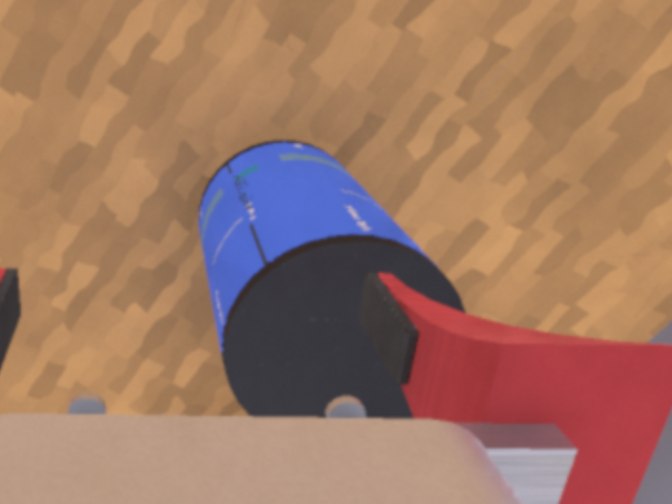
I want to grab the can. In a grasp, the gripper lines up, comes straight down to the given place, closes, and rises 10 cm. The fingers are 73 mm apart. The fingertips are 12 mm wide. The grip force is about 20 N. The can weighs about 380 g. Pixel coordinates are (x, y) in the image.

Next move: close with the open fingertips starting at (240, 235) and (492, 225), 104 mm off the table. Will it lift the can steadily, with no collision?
No.
